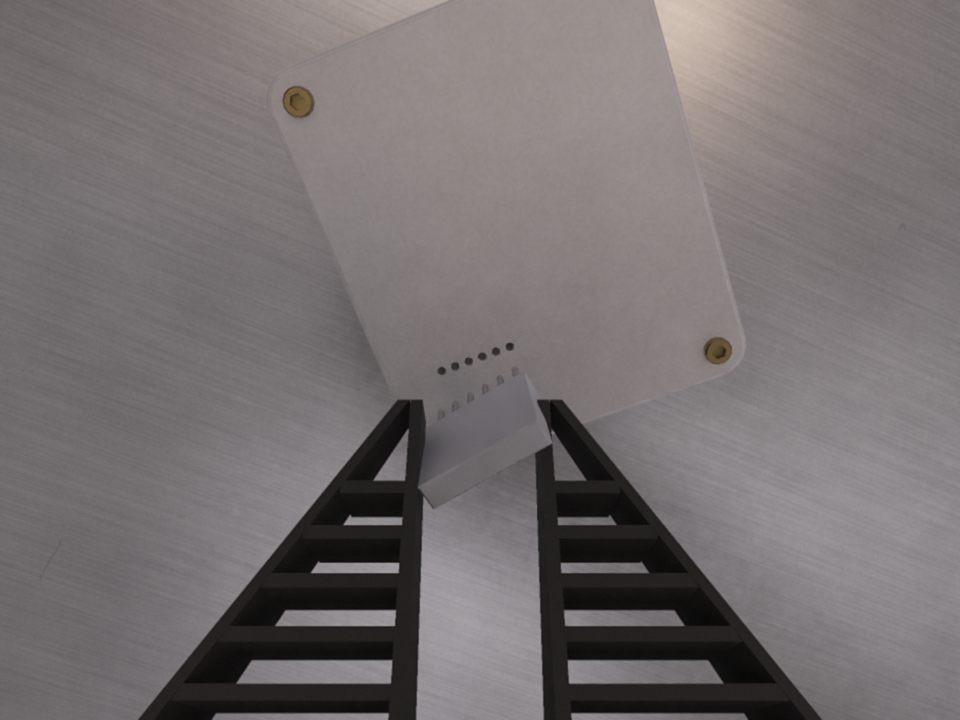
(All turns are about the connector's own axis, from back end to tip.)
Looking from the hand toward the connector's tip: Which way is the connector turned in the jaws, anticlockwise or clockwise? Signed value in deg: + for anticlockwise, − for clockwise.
31
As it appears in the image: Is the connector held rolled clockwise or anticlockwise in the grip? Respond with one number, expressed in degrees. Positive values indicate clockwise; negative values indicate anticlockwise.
-31
